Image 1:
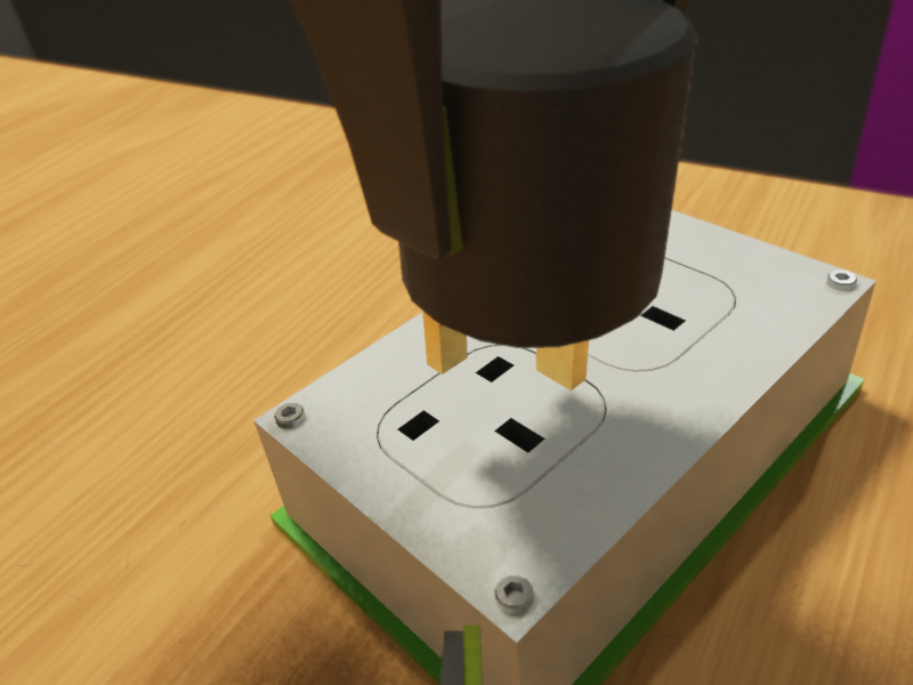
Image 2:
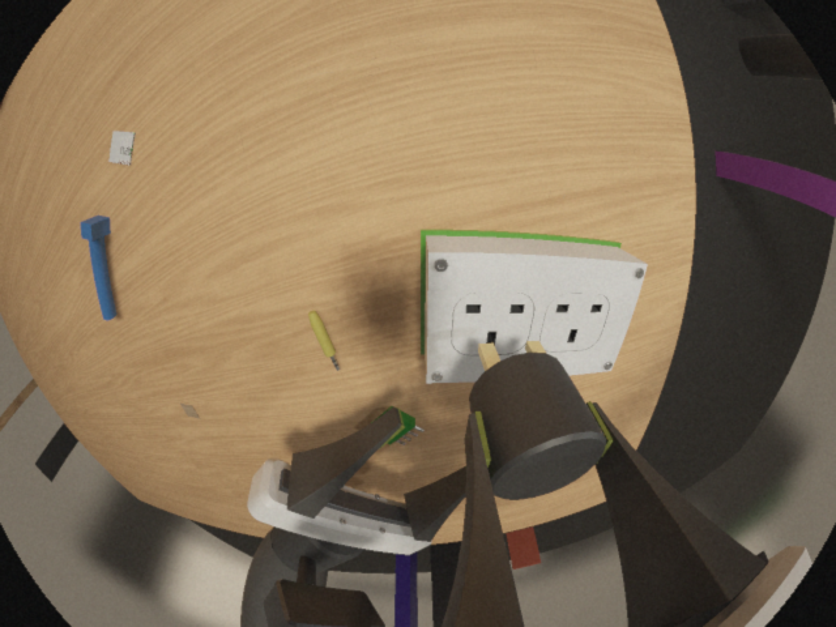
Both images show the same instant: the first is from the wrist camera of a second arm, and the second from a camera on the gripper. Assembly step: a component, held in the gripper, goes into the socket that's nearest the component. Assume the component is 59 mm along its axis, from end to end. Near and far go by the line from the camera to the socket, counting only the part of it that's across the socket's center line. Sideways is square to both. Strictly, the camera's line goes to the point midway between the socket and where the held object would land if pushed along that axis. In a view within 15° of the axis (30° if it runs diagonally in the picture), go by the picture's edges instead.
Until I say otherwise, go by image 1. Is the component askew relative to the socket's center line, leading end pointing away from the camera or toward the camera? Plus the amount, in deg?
0.2 degrees toward

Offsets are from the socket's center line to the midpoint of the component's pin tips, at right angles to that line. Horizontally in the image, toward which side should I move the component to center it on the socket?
The left.
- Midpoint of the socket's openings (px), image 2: [493, 325]
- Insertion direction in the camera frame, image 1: [0.10, 0.78, 0.62]
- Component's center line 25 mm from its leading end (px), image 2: [522, 401]
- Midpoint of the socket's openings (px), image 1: [491, 417]
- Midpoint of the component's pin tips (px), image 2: [505, 361]

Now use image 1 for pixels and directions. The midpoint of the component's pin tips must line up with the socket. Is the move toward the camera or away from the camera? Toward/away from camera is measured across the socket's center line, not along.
Away

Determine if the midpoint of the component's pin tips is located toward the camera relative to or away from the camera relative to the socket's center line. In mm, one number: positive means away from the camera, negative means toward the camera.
-4.1
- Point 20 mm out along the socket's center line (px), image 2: [503, 349]
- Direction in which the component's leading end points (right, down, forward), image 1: [0.04, 0.78, 0.62]
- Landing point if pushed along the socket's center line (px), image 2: [496, 339]

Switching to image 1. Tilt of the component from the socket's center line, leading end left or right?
Left

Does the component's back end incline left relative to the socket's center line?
No
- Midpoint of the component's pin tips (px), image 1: [528, 358]
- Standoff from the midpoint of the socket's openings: 18.0 mm
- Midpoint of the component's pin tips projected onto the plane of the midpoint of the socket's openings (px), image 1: [531, 429]
